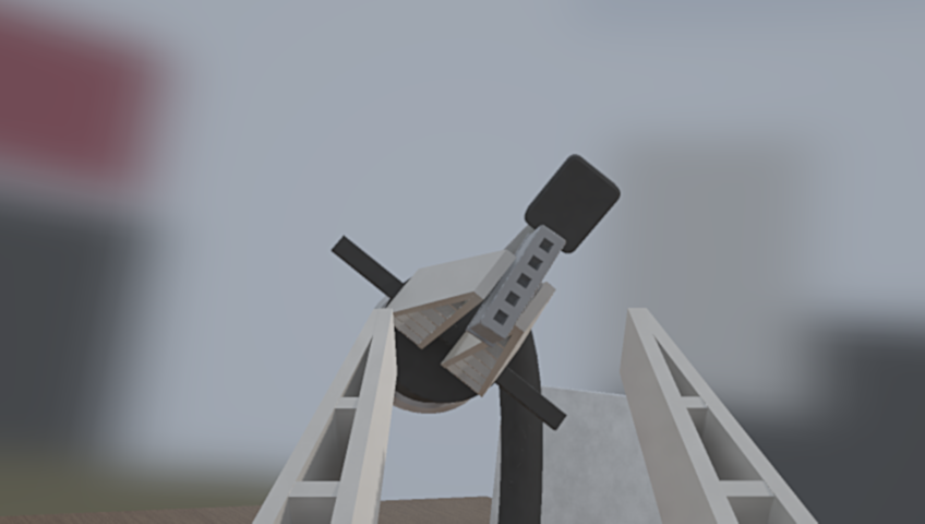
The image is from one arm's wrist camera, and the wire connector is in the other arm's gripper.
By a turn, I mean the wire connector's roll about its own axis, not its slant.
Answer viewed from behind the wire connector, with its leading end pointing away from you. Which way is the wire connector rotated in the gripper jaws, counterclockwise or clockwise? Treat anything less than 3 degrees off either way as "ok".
Clockwise
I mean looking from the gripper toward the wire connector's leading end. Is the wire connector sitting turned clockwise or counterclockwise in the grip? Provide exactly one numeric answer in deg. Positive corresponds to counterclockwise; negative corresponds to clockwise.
-4.8
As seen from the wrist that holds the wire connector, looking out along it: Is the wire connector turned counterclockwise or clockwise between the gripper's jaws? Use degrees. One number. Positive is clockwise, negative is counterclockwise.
+4.8
